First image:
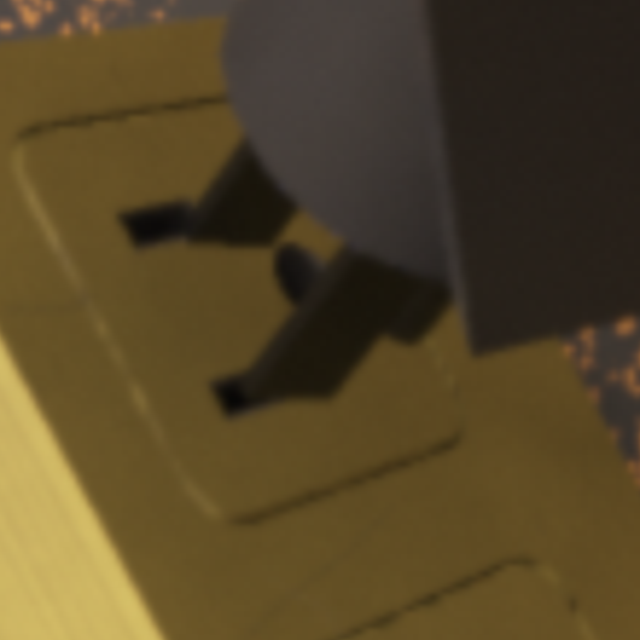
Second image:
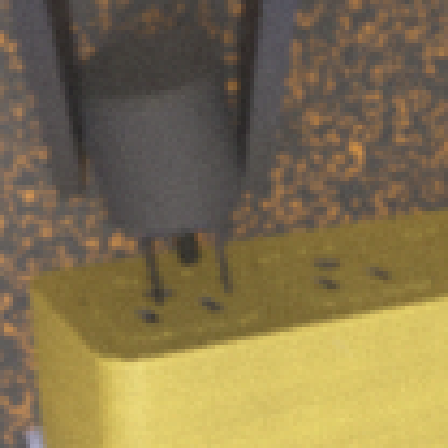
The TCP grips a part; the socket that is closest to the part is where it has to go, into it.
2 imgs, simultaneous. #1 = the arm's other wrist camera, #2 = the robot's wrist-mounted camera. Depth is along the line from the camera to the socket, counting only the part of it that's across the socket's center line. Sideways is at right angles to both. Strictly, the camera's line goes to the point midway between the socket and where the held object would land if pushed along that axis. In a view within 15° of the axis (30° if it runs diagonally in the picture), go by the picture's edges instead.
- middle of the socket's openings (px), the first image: (254, 294)
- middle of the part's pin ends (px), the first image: (320, 319)
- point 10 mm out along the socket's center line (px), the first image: (357, 227)
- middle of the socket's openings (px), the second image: (170, 302)
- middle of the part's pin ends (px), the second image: (192, 276)
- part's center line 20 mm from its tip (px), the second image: (173, 185)
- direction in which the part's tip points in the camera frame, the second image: [0.12, 0.84, 0.53]
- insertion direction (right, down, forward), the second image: [0.00, 0.96, 0.29]
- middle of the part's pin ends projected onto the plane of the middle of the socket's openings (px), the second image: (193, 301)
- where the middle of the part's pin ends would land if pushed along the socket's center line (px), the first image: (269, 352)
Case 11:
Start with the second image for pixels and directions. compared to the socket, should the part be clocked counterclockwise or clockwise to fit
counterclockwise
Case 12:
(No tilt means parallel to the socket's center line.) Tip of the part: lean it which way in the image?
Left
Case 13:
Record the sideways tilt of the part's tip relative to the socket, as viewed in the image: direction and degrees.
Right, 8°
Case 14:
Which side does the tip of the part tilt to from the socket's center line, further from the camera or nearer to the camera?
further
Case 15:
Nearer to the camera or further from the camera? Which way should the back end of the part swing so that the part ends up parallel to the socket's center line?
further
